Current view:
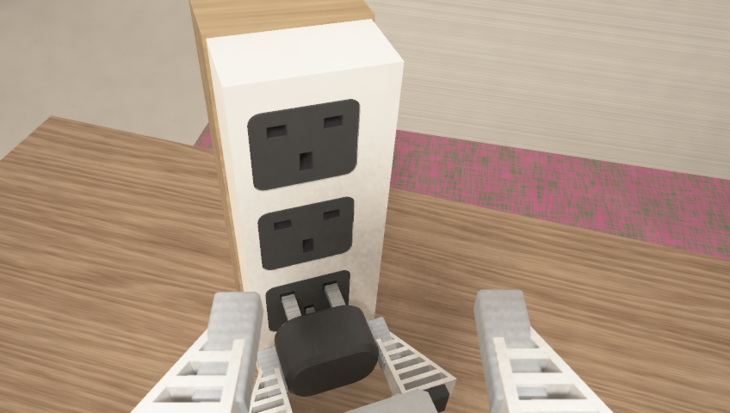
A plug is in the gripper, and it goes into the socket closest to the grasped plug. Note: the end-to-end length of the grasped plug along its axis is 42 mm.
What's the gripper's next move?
It's lined up and straight, so guide it straight in.
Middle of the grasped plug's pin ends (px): (309, 303)
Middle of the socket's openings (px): (309, 302)
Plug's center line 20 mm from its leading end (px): (321, 335)
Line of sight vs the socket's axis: 55°
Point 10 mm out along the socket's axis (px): (314, 317)
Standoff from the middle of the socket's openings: 1 mm
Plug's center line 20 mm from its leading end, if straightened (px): (321, 335)
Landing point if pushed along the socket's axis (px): (309, 302)
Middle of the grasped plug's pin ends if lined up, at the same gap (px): (309, 303)
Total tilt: 0°
